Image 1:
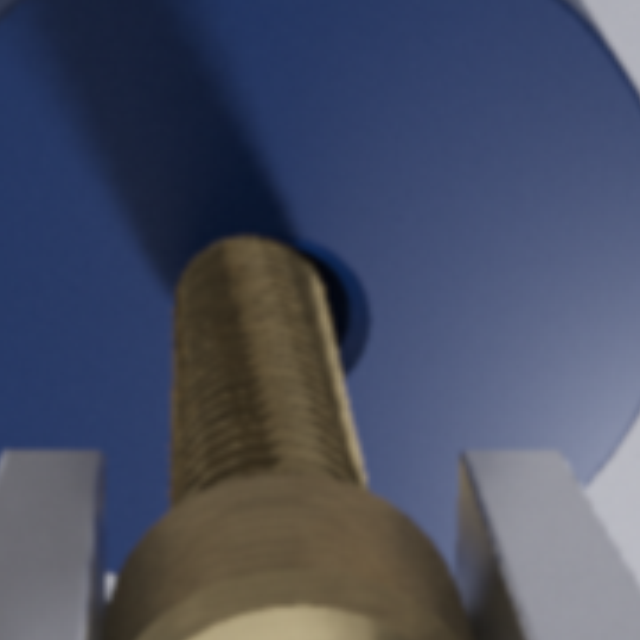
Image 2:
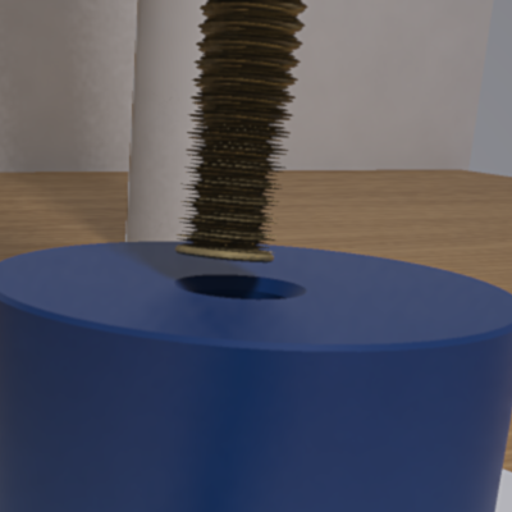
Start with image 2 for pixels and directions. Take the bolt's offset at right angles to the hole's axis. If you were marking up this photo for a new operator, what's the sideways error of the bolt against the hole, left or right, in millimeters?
Left, 2.8 mm
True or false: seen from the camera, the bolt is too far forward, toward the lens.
False
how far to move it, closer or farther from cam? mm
closer, 3.9 mm
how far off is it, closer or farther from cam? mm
farther, 3.9 mm
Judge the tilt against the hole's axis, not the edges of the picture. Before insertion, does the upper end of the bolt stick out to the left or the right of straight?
right
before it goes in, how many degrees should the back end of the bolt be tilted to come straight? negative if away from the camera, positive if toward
+6.2°
